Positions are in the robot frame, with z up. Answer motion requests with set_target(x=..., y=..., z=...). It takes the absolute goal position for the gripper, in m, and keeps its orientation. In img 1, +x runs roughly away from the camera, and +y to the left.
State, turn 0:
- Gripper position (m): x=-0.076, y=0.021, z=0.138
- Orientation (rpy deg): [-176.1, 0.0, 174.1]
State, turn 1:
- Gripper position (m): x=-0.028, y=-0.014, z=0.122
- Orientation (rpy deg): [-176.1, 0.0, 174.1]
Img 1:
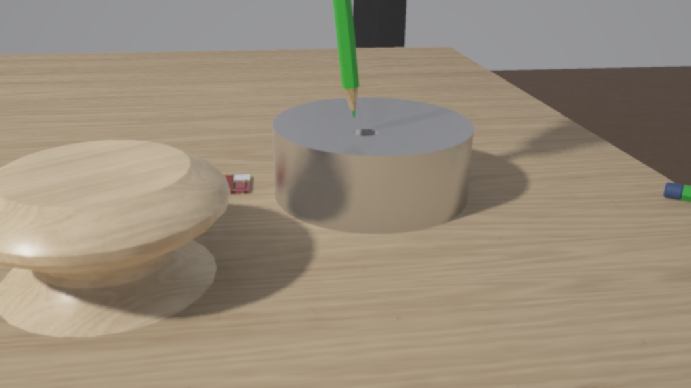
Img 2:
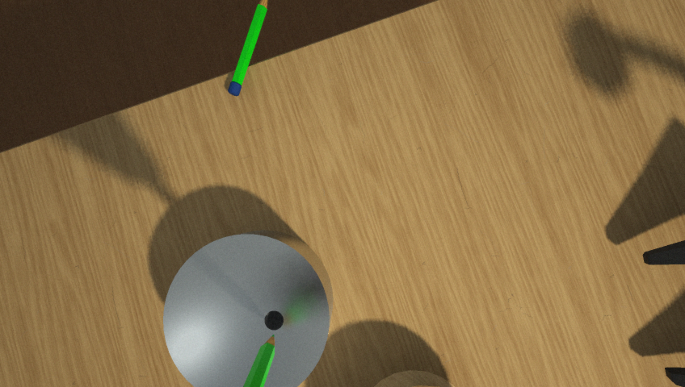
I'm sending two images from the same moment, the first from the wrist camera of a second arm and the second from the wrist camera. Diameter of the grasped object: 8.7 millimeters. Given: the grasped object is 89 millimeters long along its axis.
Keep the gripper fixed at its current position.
set_target(x=-0.028, y=-0.014, z=0.122)
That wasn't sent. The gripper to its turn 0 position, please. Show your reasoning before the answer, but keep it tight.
Now at x=-0.028, y=-0.014, z=0.122
Move by x=-0.048, y=0.035, z=0.016
x: -0.028 - 0.048 = -0.076
y: -0.014 + 0.035 = 0.021
z: 0.122 + 0.016 = 0.138
=> set_target(x=-0.076, y=0.021, z=0.138)
